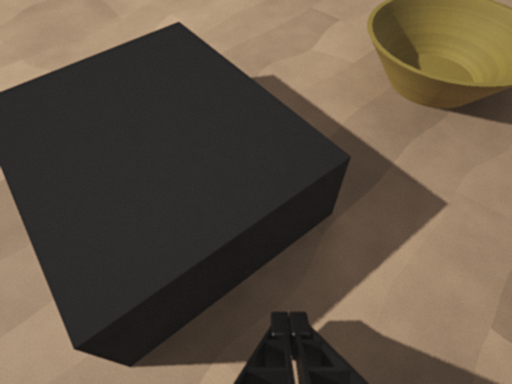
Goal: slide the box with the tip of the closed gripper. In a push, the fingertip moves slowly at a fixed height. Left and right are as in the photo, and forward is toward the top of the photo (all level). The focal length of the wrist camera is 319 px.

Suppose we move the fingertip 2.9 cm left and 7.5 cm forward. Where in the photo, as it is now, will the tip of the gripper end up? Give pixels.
(230, 184)

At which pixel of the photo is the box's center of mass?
(159, 159)

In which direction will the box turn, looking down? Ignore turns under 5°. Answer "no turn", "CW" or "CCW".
CCW
